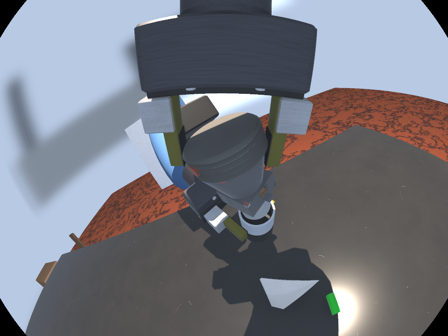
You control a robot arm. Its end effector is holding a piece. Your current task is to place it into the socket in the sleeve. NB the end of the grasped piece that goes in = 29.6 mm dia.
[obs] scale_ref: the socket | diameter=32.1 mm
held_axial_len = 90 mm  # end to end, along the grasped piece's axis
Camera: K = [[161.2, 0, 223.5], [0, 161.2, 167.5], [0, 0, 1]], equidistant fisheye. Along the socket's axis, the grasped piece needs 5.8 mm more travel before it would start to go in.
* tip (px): (256, 207)
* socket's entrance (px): (256, 210)
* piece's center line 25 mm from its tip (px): (249, 192)
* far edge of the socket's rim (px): (255, 197)
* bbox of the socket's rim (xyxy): [241, 197, 271, 224]
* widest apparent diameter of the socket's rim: 31 px
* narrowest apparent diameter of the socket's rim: 26 px
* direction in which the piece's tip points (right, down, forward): [0.41, 0.71, 0.58]
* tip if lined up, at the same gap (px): (256, 207)
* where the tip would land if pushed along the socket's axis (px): (256, 210)
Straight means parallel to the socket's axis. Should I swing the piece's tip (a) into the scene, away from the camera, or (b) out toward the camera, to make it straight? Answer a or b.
a
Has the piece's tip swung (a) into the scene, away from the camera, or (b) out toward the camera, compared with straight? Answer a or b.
b
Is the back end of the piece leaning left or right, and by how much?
Left, 13°
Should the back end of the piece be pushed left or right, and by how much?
Right, 13°
